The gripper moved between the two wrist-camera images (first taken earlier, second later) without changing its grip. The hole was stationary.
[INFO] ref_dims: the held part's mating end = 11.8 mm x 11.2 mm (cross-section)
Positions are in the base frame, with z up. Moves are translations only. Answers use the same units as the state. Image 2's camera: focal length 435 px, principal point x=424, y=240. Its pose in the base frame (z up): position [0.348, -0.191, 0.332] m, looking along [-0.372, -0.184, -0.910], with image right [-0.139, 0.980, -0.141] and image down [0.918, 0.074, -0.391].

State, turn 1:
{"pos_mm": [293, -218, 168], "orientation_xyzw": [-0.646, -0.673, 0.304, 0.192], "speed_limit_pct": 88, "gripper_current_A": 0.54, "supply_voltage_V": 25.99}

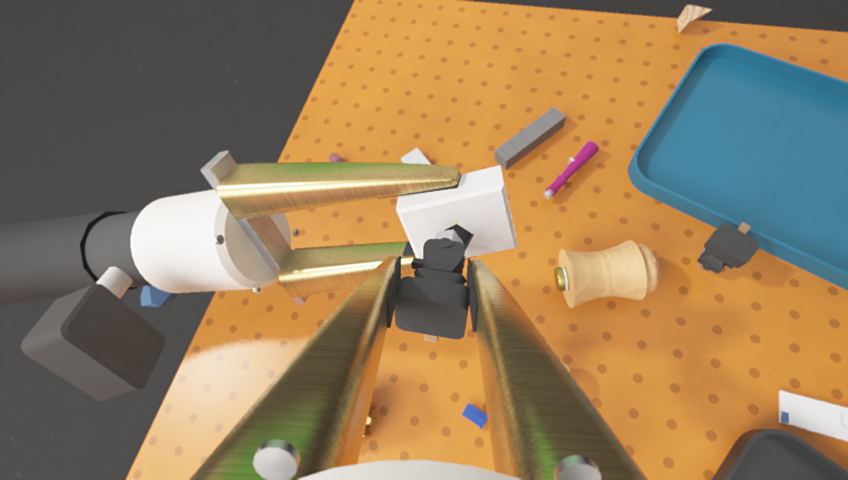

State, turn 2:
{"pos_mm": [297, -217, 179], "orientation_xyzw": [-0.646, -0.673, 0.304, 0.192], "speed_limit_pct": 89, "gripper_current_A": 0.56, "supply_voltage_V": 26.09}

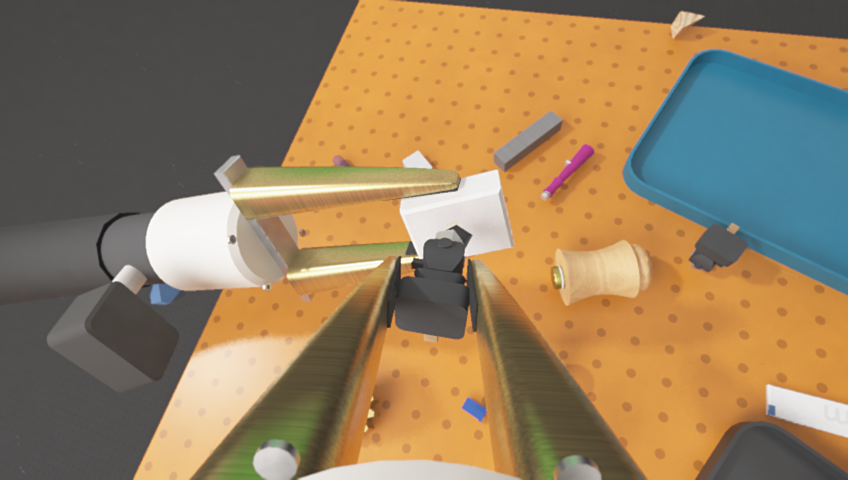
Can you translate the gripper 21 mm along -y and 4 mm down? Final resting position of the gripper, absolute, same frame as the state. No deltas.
[297, -238, 175]

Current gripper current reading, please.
0.56 A

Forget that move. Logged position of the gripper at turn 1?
[293, -218, 168]
